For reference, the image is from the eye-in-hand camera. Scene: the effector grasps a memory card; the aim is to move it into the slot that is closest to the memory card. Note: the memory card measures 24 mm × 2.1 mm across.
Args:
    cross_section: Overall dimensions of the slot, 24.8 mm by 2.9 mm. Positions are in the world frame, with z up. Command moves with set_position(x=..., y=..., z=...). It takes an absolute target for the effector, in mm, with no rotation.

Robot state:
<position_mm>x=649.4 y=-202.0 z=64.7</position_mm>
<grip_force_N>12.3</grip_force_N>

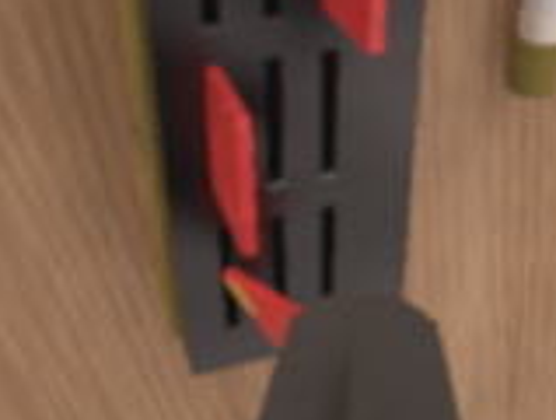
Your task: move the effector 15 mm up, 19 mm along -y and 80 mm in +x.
set_position(x=729.4, y=-221.0, z=79.7)
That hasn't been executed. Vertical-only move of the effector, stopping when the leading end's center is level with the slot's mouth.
set_position(x=649.4, y=-202.0, z=56.0)
